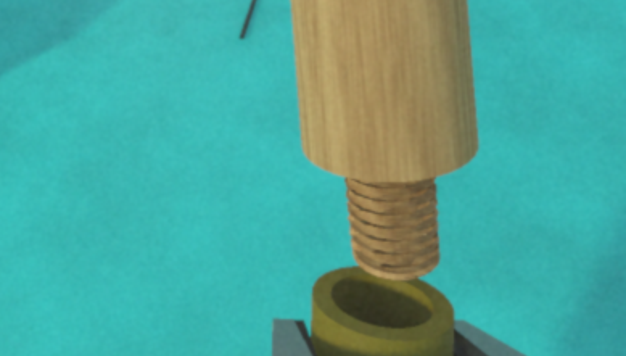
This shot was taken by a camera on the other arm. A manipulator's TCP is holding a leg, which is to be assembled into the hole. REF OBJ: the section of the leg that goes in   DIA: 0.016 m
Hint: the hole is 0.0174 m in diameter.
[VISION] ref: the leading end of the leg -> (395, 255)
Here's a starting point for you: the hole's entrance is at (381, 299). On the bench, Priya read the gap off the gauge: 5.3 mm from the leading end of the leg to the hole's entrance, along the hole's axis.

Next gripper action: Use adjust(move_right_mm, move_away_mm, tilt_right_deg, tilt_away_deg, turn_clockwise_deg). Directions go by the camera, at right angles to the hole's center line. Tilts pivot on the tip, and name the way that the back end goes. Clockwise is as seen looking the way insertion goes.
adjust(-2.1, -6.8, 6, 10, 0)
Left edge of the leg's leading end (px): (355, 252)
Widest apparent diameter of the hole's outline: 104 px
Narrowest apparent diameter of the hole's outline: 50 px
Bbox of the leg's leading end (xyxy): [355, 232, 437, 280]
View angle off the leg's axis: 56 degrees
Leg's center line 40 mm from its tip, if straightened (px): (404, 41)
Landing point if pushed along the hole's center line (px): (394, 282)
